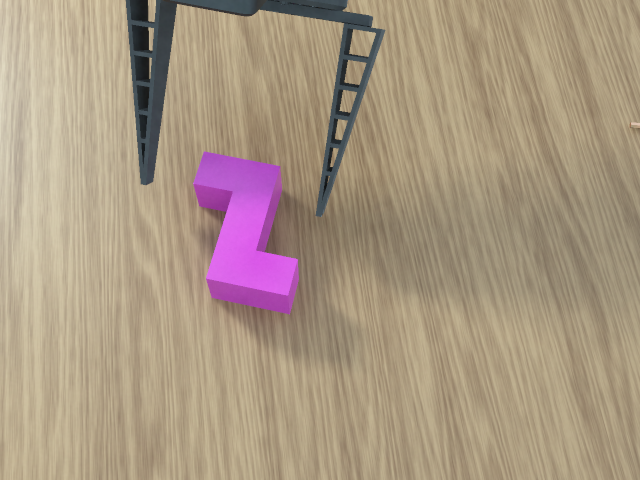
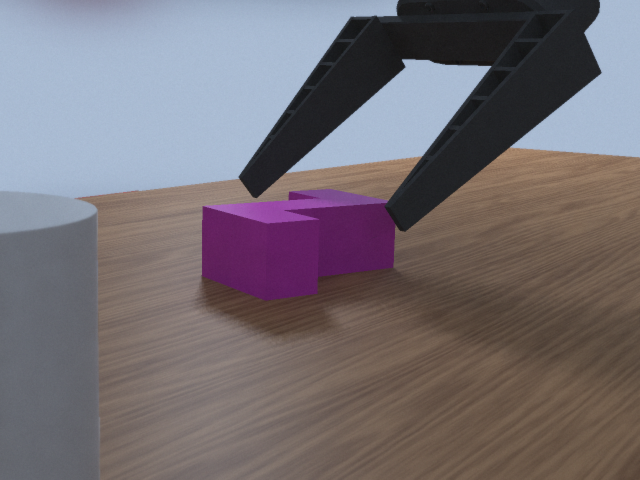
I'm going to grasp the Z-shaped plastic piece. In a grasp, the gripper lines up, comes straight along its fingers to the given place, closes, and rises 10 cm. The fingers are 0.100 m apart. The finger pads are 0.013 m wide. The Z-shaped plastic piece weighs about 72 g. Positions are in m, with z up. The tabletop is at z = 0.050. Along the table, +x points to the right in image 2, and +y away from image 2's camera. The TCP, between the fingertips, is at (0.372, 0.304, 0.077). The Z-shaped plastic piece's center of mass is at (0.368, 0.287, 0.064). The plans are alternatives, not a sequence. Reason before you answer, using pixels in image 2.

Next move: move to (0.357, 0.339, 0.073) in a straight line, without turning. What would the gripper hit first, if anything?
Path of the gripper's tip: (313, 201) to (280, 198)
Height above the table: 0.027 m to 0.023 m
After 0.030 m, a finger hits the Z-shaped plastic piece at (391, 202).
Answer: The Z-shaped plastic piece

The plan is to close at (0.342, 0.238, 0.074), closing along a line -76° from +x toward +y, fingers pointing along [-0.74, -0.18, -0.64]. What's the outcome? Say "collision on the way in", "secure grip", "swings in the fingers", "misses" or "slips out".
Open fingertips: (207, 211) and (251, 259)
Their height above the table: 0.024 m
Way in: clear.
The fingers overlap it by 0.014 m from their tips.
They meet a corner or a slope.
That's too steep for friction to hold.
Answer: slips out

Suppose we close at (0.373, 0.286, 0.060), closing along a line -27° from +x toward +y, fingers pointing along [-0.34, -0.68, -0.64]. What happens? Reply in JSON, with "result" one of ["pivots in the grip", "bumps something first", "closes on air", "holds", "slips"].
Open fingertips: (209, 237) and (430, 263)
Their height above the table: 0.010 m
Way in: clear.
The fingers overlap it by 0.036 m from their tips.
Width at the pads: 0.051 m
Once gripped, the pads press on it head-on.
Weight: about 72 g
Center of mass: (301, 238)
The pads can hold that.
Answer: {"result": "holds"}

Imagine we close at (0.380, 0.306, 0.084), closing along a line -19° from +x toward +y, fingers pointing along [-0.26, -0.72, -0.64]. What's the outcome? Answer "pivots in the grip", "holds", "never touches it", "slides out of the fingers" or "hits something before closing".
Open fingertips: (224, 176) and (450, 192)
Their height above the table: 0.034 m
Way in: clear.
Between the pads: nothing. They close 0.002 m to the side of it.
Answer: never touches it

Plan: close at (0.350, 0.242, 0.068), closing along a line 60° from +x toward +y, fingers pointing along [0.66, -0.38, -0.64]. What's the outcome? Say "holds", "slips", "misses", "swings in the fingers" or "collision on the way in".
Open fingertips: (163, 269) and (321, 229)
Their height above the table: 0.018 m
Way in: a finger hits the Z-shaped plastic piece at (284, 201).
Answer: collision on the way in
